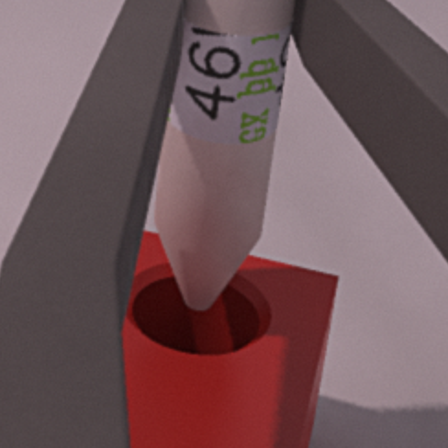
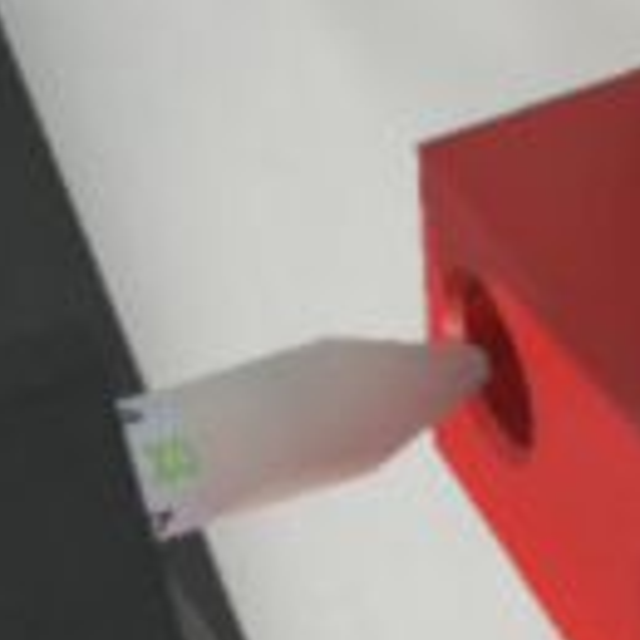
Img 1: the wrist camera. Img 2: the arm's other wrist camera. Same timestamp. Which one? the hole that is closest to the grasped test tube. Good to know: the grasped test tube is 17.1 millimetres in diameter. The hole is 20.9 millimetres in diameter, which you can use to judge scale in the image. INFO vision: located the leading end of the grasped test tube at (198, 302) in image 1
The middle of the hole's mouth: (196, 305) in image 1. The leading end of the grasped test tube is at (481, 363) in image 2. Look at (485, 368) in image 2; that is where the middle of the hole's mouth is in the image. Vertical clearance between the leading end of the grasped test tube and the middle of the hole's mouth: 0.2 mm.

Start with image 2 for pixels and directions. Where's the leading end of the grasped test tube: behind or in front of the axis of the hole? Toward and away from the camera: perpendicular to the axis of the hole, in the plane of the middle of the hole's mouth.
behind
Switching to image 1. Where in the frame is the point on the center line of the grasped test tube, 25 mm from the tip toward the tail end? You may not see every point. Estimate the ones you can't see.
(214, 171)
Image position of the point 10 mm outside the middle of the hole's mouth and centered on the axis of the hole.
(202, 255)
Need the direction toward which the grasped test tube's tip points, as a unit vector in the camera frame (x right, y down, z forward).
[-0.05, 0.91, 0.42]
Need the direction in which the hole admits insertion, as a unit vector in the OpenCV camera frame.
[-0.04, 0.91, 0.42]
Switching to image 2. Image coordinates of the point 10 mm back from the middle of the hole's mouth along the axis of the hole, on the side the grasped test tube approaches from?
(399, 395)
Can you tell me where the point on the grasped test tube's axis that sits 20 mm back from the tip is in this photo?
(310, 417)
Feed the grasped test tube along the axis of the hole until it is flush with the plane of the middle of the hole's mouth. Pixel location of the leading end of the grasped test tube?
(482, 363)
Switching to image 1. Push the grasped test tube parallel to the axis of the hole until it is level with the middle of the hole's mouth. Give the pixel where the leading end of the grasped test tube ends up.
(198, 302)
